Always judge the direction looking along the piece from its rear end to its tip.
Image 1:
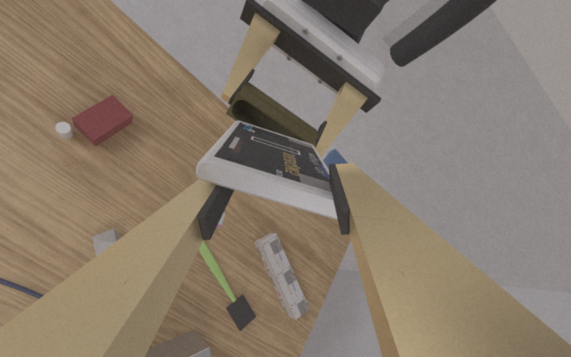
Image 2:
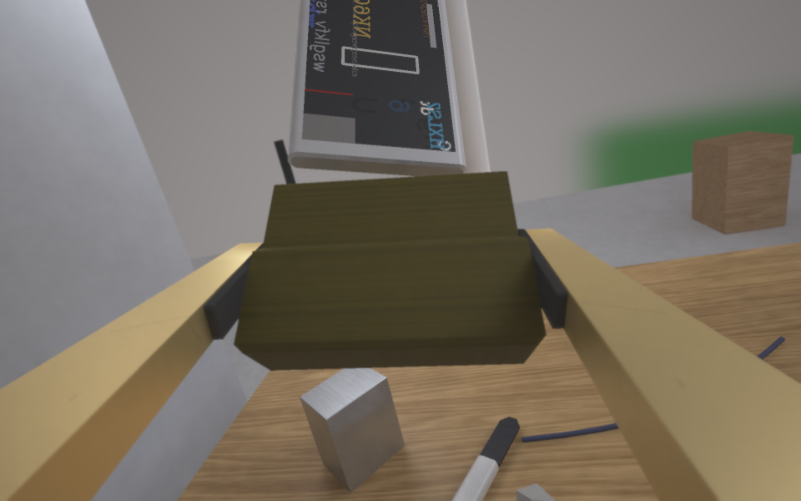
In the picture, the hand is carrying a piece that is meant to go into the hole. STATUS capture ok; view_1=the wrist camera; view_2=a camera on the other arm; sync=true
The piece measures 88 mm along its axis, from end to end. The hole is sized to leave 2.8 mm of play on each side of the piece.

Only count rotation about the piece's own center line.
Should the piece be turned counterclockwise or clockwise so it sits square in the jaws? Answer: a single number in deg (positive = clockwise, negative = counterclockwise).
-23
